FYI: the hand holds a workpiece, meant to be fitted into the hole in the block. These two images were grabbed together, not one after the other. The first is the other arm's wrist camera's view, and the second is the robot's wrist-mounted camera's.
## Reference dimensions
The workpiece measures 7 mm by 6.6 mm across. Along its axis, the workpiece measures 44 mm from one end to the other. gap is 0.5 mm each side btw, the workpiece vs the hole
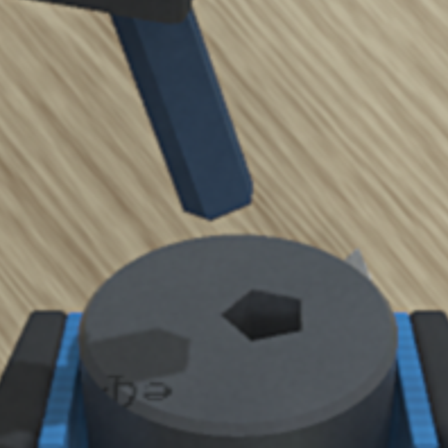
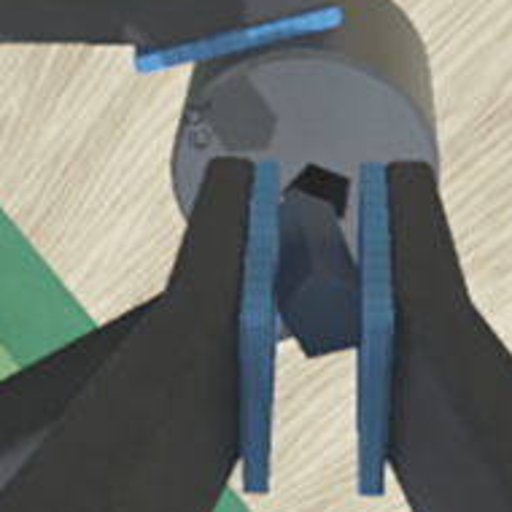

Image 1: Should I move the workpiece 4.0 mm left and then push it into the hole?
No. That move goes the wrong way. Tilt the workpiece's rear end 18° right and 9° to the near side, pivoting on its tip. Shift the workpiece 4.0 mm right. Then slide it straight in.
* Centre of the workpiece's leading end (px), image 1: [222, 204]
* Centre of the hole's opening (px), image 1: [265, 314]
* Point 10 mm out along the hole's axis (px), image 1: [266, 227]
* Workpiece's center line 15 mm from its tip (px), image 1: [167, 50]
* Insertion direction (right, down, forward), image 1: [0.00, 0.80, 0.60]
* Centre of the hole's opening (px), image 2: [317, 195]
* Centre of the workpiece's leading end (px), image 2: [301, 221]
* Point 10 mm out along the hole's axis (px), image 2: [315, 239]
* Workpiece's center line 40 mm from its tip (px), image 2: [323, 307]
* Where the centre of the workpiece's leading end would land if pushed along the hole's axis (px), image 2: [305, 166]
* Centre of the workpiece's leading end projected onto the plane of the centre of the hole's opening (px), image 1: [223, 316]
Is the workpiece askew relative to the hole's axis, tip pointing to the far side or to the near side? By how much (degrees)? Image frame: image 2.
Far side, 20°
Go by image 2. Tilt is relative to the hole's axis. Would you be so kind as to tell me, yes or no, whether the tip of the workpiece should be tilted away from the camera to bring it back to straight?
No
